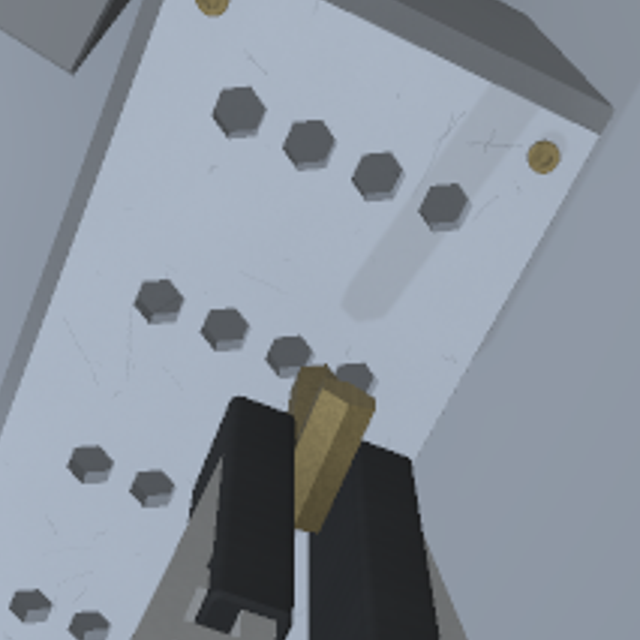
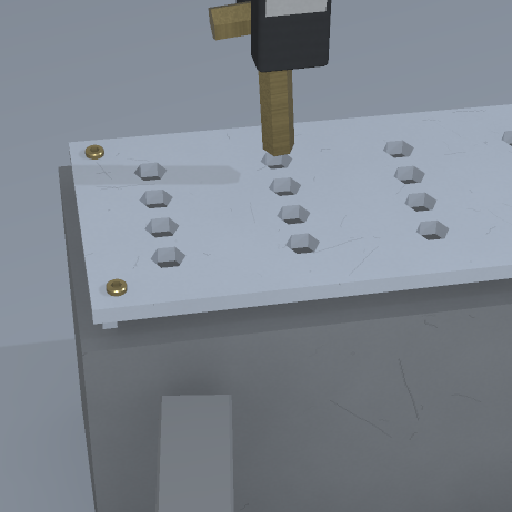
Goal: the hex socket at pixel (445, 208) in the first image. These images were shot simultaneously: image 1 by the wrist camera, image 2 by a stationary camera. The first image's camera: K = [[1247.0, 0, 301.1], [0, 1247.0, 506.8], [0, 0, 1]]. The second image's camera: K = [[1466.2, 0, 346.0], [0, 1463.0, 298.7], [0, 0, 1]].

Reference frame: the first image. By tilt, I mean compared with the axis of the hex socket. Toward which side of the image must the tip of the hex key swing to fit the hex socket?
Left

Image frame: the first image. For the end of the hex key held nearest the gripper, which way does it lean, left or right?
left

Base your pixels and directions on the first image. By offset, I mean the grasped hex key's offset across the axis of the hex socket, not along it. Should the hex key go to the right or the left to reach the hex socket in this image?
The right

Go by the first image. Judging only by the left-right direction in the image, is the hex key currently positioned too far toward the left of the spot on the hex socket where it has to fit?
Yes

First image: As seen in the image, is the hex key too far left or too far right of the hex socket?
Too far left

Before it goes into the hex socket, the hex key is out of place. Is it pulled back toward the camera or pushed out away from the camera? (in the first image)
Pushed out

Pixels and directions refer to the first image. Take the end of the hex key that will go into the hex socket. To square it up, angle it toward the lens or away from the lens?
Toward the lens
